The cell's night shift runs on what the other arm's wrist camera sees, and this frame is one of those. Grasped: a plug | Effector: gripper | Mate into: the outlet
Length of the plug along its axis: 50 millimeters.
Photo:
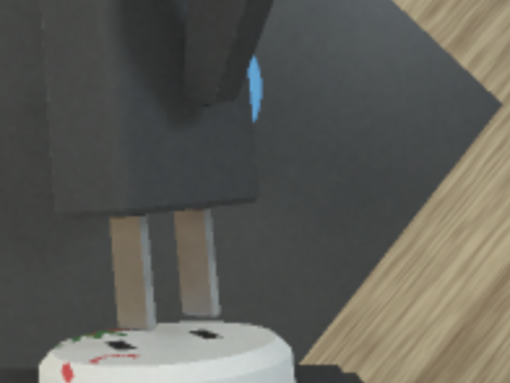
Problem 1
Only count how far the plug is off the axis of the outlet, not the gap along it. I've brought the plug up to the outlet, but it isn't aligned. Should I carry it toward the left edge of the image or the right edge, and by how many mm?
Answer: The left edge, 1 mm
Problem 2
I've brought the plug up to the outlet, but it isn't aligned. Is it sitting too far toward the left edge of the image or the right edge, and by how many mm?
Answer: The right edge, 1 mm
